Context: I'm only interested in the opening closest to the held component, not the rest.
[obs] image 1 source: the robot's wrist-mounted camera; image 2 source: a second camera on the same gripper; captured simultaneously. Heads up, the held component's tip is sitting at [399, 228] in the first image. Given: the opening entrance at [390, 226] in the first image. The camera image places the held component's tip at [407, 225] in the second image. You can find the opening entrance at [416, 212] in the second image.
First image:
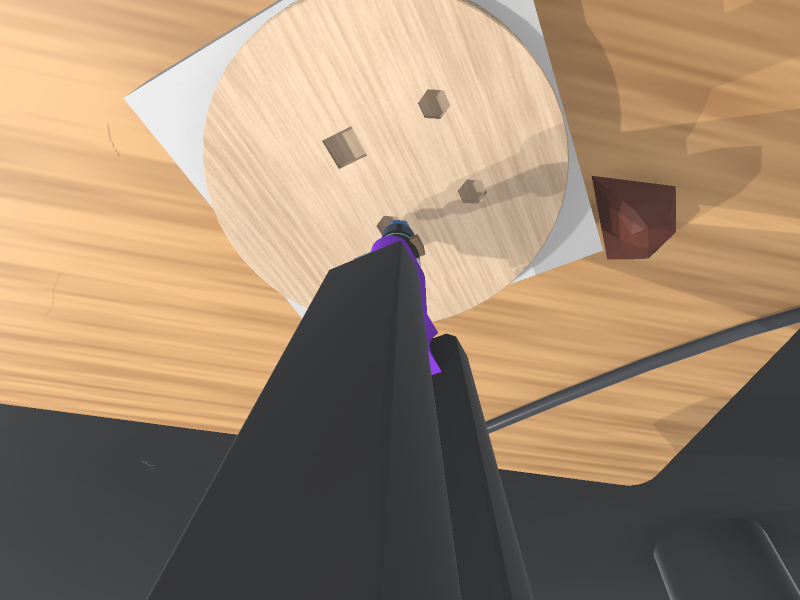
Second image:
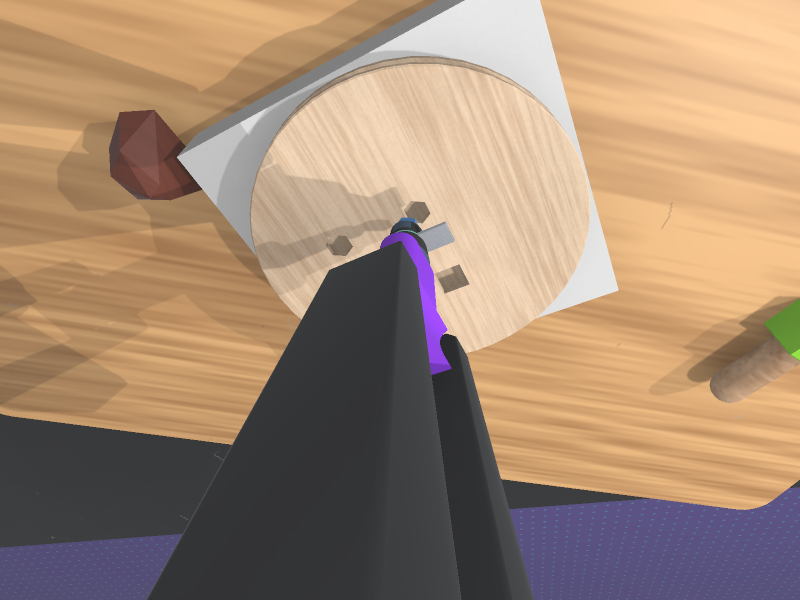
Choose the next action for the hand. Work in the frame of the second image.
Shift the held component 3 mm right and 2 mm to the near side. Then push it straight in.
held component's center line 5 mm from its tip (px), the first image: [399, 238]
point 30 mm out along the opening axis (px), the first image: [387, 293]
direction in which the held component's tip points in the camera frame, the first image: [0.00, -0.63, 0.78]
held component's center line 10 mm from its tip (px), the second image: [407, 246]
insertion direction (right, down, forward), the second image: [0.01, -0.63, 0.78]
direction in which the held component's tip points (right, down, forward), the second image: [0.01, -0.63, 0.78]
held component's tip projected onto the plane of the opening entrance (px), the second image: [407, 218]
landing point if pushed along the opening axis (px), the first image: [399, 221]
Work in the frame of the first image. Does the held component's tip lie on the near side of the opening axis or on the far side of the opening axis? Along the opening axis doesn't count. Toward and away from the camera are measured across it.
near side
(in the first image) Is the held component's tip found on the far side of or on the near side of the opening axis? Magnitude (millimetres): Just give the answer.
near side, 2 mm
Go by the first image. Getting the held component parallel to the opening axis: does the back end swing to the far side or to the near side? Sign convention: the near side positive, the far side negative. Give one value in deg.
0
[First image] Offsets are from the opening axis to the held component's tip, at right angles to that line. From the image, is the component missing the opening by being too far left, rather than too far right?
No
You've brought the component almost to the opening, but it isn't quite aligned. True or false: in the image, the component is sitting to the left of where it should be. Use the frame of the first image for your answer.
False
